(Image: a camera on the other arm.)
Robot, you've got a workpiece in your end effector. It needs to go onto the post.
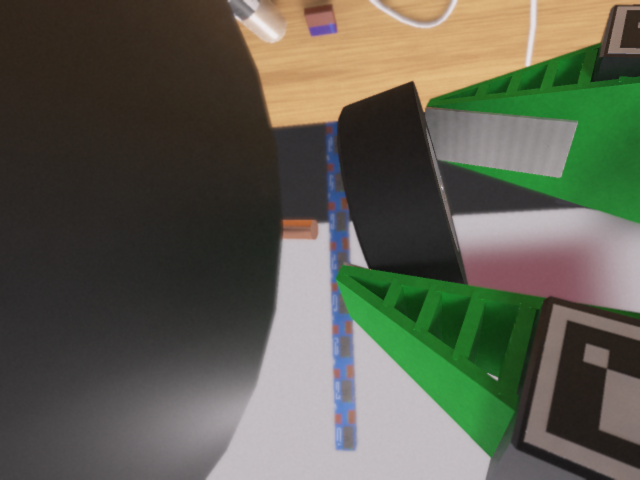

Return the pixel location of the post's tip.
(314, 229)
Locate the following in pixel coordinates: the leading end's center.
(374, 208)
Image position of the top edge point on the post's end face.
(314, 219)
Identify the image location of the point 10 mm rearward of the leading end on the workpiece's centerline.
(422, 195)
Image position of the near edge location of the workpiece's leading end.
(345, 202)
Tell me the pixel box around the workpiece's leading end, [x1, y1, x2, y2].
[334, 107, 403, 310]
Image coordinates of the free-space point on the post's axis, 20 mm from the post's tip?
(399, 230)
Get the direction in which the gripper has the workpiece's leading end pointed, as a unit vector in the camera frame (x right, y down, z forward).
[-0.91, 0.24, 0.33]
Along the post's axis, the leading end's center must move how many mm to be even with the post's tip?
16.1 mm
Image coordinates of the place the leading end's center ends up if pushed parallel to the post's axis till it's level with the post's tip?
(303, 209)
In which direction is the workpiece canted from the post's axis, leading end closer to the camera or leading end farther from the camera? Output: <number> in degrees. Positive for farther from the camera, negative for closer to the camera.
-5
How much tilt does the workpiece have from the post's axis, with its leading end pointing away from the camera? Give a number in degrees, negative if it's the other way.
-5
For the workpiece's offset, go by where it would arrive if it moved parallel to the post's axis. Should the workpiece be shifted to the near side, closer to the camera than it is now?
No
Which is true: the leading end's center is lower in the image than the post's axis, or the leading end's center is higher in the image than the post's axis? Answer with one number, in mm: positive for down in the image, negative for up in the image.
-4.7
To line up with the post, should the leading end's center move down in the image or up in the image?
Down
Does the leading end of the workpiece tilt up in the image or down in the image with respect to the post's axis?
Down
